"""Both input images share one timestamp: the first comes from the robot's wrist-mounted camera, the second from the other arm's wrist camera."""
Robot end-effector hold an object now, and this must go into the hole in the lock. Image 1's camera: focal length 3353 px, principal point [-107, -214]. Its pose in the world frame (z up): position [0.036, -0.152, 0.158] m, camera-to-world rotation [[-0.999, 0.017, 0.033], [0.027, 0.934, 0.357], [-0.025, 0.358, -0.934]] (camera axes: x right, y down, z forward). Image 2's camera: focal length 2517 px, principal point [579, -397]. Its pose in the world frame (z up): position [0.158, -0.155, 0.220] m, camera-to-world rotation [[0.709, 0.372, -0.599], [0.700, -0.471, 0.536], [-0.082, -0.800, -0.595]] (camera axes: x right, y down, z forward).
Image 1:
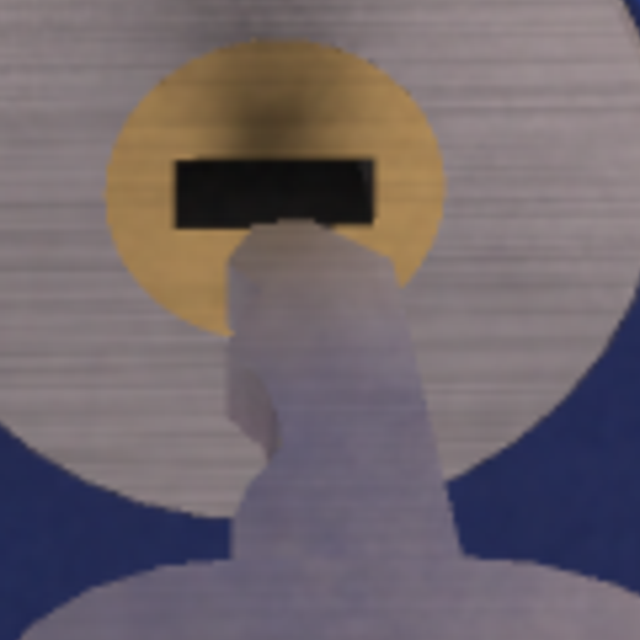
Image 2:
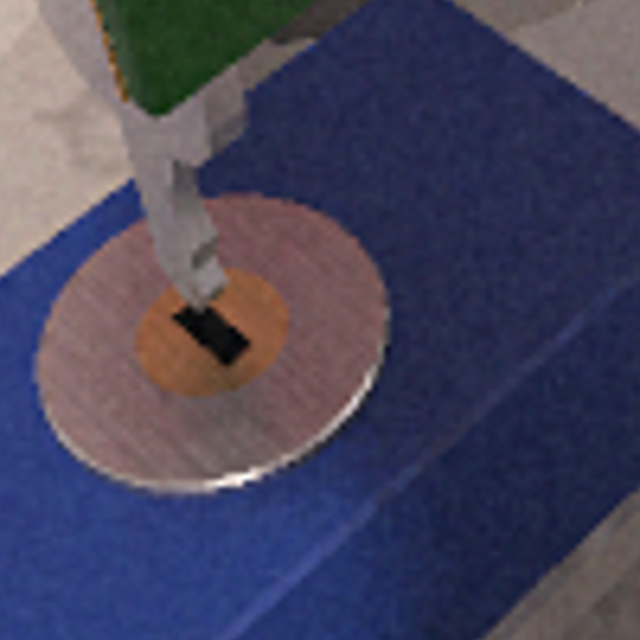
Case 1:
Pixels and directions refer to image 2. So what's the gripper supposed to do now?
It's lined up and straight, so push it straight in.
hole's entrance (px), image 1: [274, 192]
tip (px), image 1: [284, 254]
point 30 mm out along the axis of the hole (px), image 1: [351, 639]
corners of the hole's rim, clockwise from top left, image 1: [174, 158], [376, 155], [374, 226], [174, 229]
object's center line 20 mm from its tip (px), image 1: [335, 548]
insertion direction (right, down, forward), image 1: [0.02, -0.36, 0.93]
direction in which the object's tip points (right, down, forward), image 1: [0.02, -0.36, 0.93]
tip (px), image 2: [203, 296]
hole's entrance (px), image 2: [212, 331]
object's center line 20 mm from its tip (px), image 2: [161, 142]
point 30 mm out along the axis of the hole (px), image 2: [149, 100]
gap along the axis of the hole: 5 mm
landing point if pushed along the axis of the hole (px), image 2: [212, 331]
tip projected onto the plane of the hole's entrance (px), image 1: [274, 194]
